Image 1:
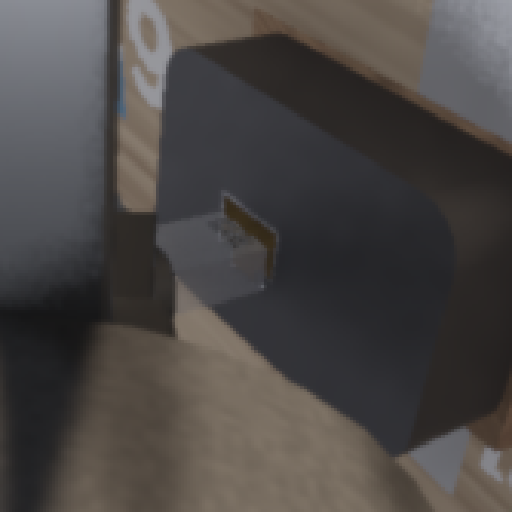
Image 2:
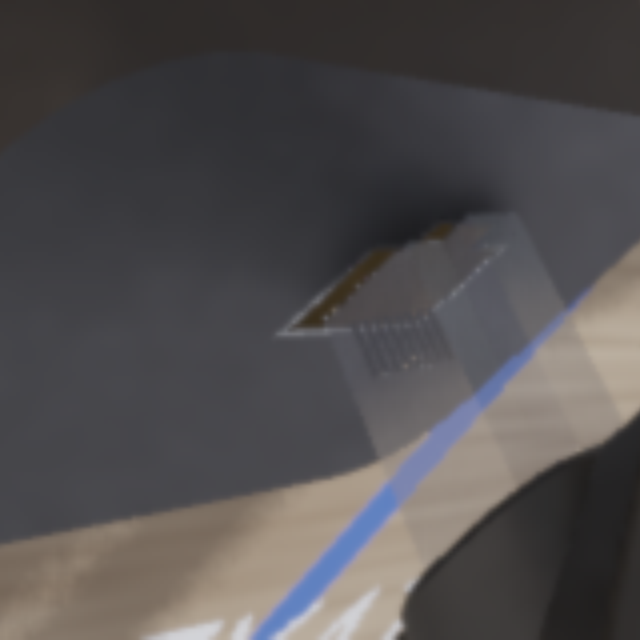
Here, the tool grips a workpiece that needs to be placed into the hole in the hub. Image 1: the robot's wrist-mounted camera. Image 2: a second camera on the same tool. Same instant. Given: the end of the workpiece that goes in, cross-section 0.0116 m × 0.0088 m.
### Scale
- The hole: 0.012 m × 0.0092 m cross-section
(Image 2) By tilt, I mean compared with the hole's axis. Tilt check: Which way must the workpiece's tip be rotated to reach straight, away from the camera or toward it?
The tip must be rotated 2° away from the camera.
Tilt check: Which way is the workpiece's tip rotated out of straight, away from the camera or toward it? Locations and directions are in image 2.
The tip is rotated 2° toward the camera.
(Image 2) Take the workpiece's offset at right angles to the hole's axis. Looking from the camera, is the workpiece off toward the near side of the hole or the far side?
Near side
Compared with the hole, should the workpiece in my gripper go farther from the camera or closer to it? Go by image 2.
It should go farther from the camera.
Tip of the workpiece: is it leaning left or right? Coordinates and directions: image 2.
Left.
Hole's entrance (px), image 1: (247, 236)
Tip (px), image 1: (242, 249)
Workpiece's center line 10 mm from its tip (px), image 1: (180, 265)
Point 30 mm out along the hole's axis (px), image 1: (50, 291)
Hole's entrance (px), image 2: (398, 287)
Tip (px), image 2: (427, 271)
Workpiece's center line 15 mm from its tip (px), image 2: (536, 509)
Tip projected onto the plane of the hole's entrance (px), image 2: (424, 264)
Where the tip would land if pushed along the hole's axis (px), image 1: (245, 249)
